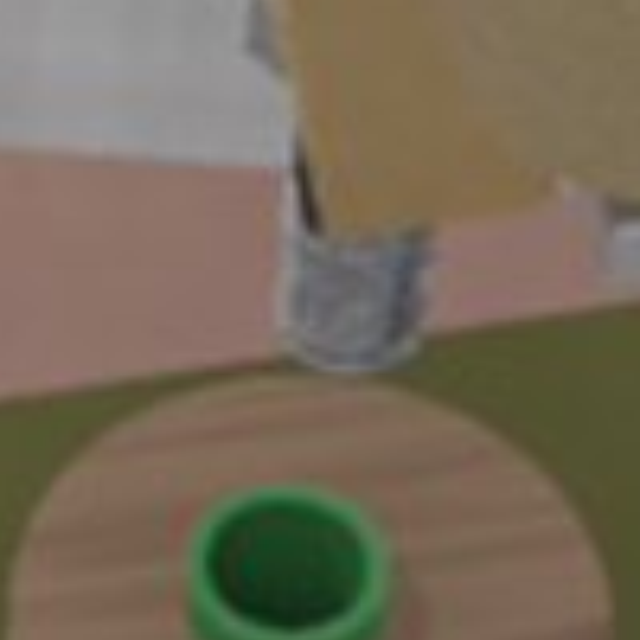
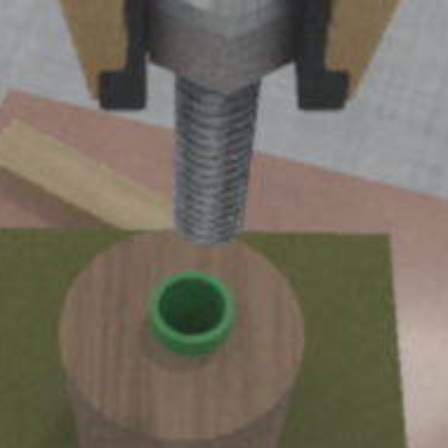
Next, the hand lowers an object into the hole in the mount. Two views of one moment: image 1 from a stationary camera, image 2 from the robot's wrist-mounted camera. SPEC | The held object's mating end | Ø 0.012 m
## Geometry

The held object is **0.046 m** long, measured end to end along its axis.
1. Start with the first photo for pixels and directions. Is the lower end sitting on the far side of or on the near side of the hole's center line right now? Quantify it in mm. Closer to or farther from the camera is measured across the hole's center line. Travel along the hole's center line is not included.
2.7 mm to the far side
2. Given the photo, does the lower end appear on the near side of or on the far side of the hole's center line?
far side
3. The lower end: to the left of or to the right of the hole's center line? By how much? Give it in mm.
2.7 mm right
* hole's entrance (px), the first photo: [287, 565]
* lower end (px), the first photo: [348, 317]
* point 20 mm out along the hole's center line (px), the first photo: [303, 419]
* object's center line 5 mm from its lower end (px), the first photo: [353, 278]
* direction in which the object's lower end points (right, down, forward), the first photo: [-0.03, 0.59, 0.81]
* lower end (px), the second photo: [208, 218]
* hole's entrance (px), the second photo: [191, 306]
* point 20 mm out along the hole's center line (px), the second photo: [195, 241]
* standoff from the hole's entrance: 30.4 mm
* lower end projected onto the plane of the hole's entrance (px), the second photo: [200, 321]
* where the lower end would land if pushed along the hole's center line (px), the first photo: [322, 541]
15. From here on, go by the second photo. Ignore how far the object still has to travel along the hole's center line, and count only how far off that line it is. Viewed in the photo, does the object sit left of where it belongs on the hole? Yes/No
No
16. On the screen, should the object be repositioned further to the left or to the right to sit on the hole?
It should be repositioned further to the left.
